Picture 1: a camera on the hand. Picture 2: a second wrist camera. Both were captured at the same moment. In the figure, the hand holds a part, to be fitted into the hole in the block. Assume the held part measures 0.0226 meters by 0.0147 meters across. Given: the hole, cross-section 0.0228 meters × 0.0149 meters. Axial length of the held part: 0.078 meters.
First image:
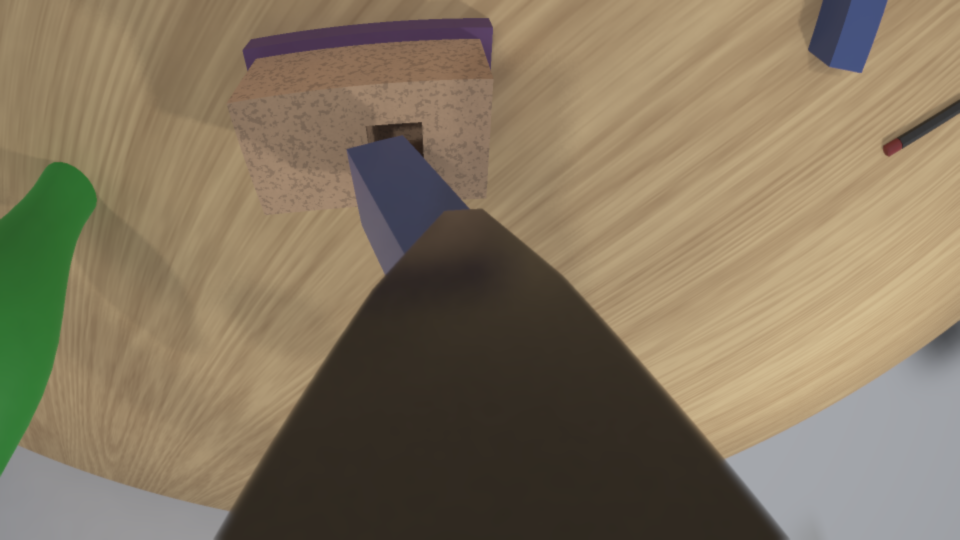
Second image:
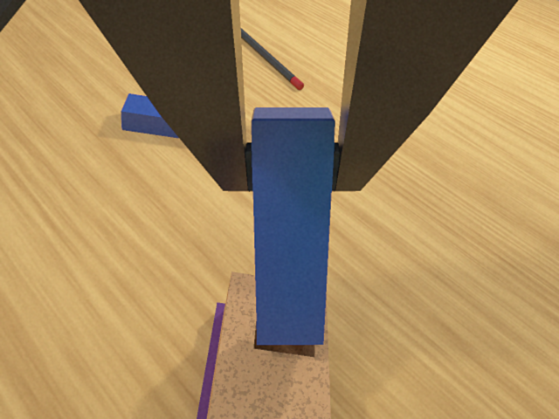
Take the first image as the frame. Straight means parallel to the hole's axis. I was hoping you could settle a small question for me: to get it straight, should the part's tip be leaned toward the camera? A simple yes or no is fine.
Yes
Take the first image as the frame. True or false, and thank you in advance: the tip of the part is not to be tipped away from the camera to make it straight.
True
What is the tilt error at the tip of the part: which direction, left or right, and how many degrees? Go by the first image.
Left, 17°
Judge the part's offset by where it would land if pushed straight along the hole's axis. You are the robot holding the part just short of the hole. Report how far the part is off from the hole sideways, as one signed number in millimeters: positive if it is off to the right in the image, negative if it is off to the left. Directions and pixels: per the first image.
-4.2 mm
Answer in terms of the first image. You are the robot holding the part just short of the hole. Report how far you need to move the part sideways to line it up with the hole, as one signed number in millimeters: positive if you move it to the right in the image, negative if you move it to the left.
+4.2 mm
